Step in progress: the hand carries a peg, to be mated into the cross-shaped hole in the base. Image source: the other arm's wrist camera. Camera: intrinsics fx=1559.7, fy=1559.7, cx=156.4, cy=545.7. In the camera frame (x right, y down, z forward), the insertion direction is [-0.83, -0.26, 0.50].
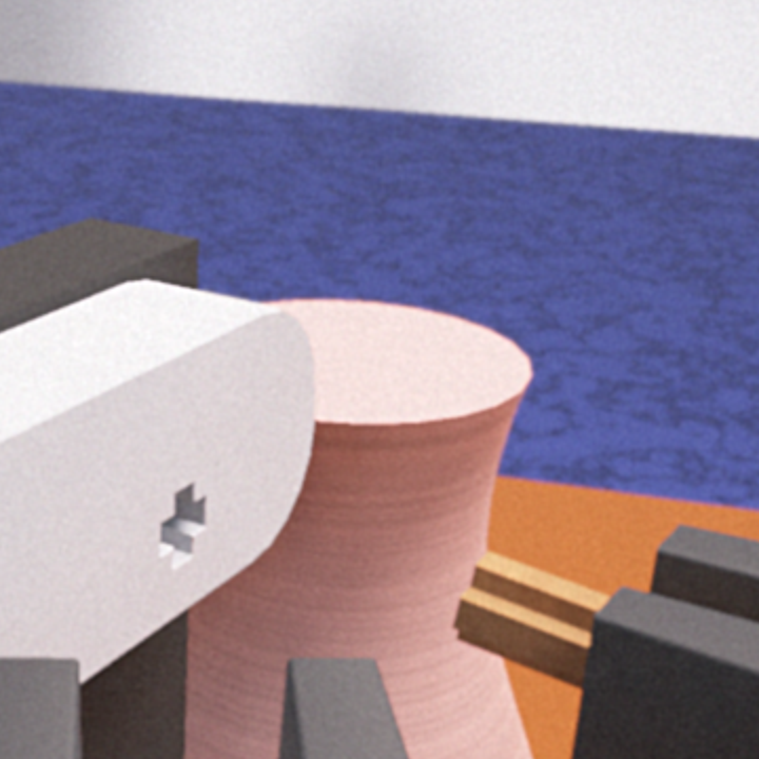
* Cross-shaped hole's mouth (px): (183, 525)
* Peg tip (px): (471, 595)
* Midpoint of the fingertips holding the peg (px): (627, 641)
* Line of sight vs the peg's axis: 78°
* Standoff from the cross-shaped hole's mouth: 28.9 mm
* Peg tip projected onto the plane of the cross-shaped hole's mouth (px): (189, 511)
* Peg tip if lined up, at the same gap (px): (465, 610)
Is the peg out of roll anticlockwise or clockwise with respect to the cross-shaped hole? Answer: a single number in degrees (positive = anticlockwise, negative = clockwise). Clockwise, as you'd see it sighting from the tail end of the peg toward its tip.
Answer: -1
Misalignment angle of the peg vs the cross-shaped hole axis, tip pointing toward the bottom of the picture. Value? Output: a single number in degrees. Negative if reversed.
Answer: -5
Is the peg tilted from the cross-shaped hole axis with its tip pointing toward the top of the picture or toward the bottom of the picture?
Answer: Up
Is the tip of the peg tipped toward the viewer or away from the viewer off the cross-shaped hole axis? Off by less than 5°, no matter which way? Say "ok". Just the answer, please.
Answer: Toward
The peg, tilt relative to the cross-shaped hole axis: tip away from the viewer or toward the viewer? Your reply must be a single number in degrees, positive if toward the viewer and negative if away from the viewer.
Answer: 6
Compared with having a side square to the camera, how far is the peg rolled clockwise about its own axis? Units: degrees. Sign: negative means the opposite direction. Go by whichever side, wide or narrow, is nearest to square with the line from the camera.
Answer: -29
